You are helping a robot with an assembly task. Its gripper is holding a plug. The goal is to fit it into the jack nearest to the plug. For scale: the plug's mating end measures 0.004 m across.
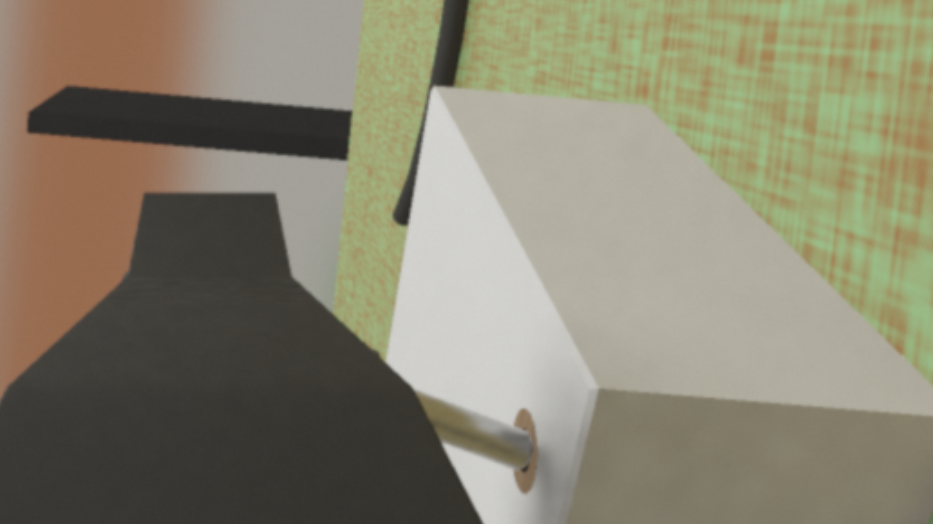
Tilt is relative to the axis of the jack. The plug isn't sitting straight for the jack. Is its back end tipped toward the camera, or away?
Toward
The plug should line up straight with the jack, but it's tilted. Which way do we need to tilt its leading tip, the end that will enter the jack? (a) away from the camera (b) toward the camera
b
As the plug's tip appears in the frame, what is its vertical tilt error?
Tip tilted down
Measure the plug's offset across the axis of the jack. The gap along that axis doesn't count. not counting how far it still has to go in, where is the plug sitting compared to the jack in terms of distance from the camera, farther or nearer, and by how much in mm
nearer, 6.4 mm
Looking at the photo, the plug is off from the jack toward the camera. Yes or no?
Yes
